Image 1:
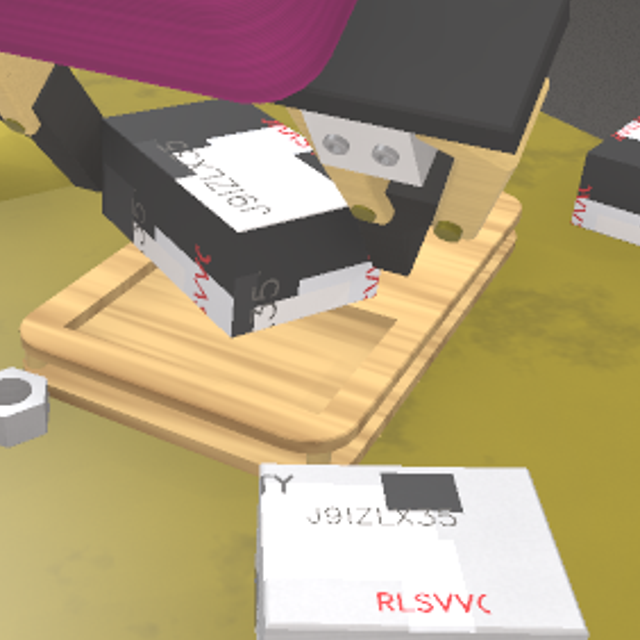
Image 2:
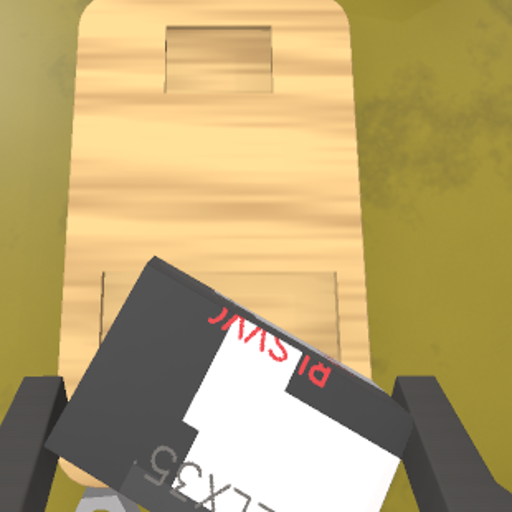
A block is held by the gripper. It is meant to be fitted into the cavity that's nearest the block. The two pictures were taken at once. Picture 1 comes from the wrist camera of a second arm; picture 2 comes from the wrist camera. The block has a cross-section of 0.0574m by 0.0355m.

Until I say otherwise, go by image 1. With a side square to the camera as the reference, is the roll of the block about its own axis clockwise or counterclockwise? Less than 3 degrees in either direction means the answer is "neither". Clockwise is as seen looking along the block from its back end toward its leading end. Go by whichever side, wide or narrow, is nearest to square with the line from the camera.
Counterclockwise
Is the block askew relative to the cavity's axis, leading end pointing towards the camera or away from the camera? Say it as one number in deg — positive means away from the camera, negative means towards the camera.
1
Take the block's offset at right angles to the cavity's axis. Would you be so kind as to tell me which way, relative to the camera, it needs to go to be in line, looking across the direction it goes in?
Away from the camera
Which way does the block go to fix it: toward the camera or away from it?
Away from the camera, 2.2 mm.
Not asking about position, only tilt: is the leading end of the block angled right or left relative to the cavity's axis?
Left
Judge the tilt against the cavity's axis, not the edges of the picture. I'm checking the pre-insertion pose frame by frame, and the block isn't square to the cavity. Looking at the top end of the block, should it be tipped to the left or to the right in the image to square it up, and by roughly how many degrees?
To the left, about 2°
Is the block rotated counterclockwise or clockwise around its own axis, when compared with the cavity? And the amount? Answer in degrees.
Clockwise, 29 degrees
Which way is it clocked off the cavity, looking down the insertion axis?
Clockwise
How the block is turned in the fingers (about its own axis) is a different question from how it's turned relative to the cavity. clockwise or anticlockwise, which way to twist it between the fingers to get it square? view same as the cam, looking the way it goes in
anticlockwise
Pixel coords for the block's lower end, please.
[231, 253]
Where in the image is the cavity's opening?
[232, 323]
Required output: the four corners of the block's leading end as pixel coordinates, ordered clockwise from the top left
[101, 213], [232, 185], [375, 296], [230, 339]
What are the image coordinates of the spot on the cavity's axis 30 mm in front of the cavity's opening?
[234, 204]
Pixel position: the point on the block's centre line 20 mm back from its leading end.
[237, 168]
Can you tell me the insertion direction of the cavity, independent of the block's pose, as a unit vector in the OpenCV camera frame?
[-0.01, 0.83, 0.56]
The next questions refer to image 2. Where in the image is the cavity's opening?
[219, 355]
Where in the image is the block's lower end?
[224, 389]
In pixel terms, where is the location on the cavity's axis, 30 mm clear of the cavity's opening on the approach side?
[222, 394]
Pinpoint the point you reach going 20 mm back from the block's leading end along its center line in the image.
[233, 425]
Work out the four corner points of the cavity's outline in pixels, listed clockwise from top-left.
[102, 272], [336, 271], [345, 445], [94, 445]
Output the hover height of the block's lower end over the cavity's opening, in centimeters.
1.94 cm
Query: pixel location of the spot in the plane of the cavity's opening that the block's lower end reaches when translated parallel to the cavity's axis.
[222, 364]
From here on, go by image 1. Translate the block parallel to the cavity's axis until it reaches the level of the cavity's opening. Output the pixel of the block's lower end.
[229, 328]
